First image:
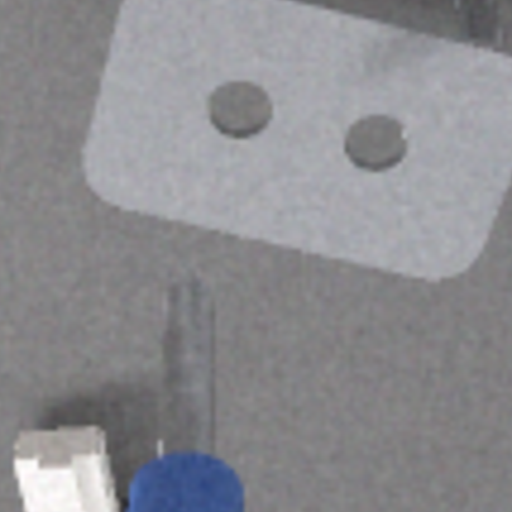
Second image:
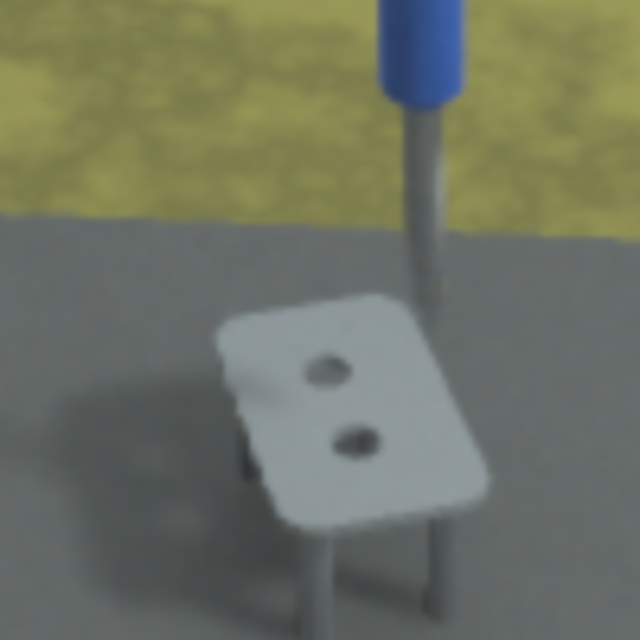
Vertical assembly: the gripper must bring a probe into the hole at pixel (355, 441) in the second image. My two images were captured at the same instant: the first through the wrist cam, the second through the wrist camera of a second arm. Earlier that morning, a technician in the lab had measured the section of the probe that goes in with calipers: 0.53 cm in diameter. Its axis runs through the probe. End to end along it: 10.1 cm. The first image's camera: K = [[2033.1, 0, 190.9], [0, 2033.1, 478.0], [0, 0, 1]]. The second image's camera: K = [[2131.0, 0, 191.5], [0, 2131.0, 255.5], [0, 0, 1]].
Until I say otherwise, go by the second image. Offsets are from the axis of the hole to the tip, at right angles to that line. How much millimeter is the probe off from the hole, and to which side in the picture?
9.6 mm to the right

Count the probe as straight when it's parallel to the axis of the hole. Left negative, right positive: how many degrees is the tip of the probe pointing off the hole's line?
2°
